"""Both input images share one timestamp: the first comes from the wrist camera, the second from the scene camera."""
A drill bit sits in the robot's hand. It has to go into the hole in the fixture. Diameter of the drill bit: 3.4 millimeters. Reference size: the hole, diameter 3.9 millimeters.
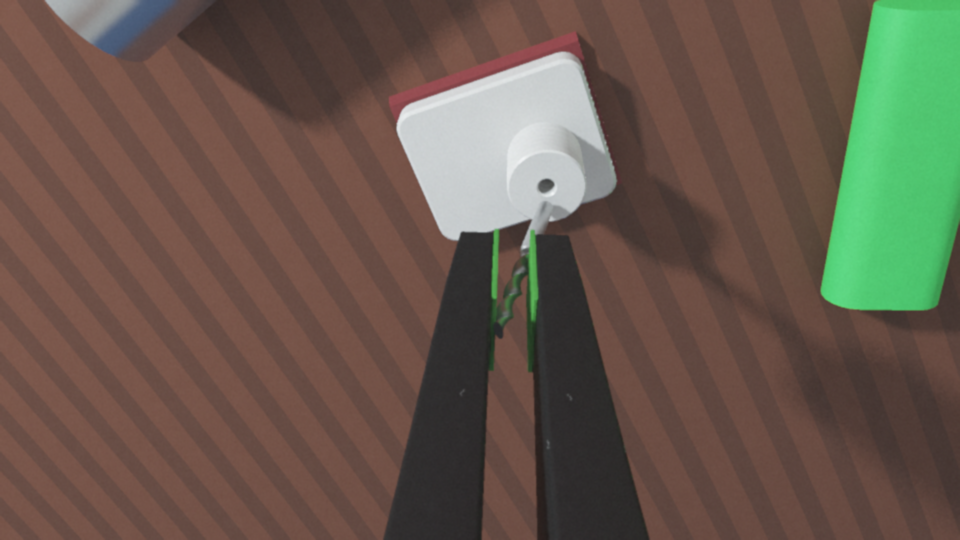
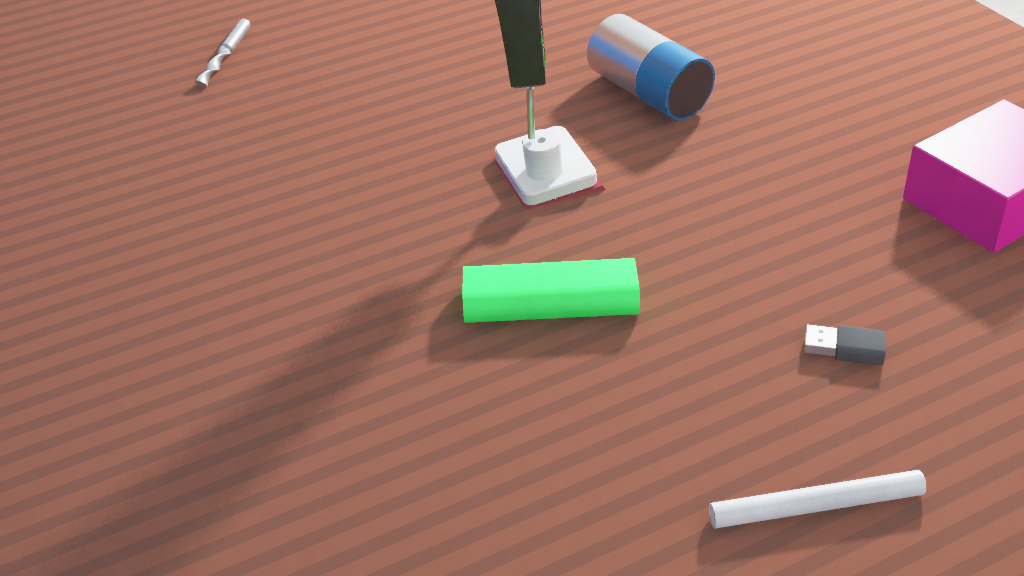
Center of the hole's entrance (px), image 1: (546, 187)
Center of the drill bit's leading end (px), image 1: (545, 207)
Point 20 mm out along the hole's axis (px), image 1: (550, 230)
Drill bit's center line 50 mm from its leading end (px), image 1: (504, 315)
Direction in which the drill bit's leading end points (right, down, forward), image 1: [0.22, -0.43, 0.88]
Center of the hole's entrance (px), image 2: (541, 139)
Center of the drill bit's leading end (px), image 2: (531, 138)
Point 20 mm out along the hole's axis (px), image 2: (536, 103)
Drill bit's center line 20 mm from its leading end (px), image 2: (530, 97)
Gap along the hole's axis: 1.4 mm
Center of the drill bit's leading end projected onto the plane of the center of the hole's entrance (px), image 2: (531, 140)
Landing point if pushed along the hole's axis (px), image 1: (545, 204)
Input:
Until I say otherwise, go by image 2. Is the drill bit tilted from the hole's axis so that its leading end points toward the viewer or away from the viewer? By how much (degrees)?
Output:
Toward, 10°
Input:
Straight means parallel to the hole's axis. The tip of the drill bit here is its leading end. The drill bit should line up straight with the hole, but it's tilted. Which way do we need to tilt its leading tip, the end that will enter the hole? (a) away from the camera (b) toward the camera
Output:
a
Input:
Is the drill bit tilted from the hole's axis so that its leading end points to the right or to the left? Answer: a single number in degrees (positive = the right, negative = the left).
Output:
-5
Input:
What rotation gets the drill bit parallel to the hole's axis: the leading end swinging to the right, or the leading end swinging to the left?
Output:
Right
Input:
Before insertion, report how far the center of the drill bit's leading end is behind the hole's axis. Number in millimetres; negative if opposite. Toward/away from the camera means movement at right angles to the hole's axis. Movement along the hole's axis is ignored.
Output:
0.3
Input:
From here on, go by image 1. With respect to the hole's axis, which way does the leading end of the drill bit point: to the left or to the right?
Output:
Right
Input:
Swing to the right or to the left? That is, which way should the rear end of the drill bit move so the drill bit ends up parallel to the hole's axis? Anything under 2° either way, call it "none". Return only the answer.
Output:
Right
